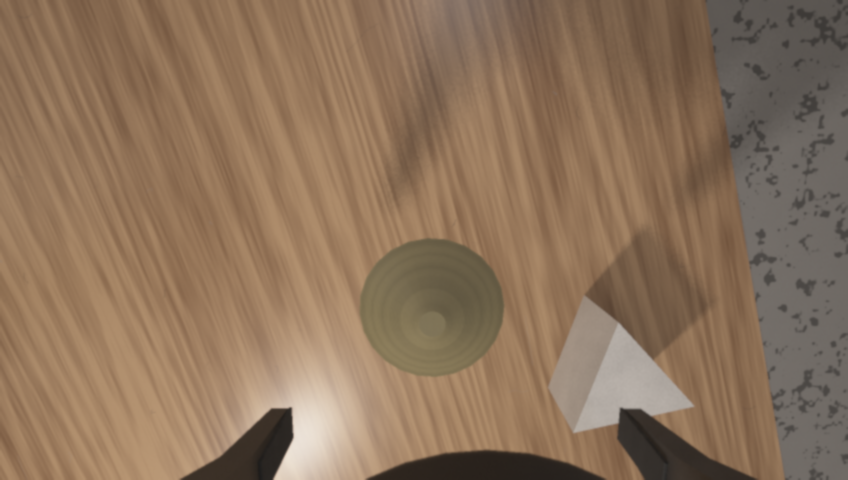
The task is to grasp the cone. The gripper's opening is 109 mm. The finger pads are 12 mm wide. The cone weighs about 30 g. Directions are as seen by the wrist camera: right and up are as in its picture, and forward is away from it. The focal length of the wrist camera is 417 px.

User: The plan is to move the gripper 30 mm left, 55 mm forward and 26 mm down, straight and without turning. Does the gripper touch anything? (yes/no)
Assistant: no

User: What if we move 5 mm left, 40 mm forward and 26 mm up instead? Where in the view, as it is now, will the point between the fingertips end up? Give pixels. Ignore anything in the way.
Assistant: [437, 322]

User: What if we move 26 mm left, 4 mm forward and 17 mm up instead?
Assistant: [378, 368]

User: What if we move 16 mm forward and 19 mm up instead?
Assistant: [452, 353]

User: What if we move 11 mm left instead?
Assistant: [423, 422]
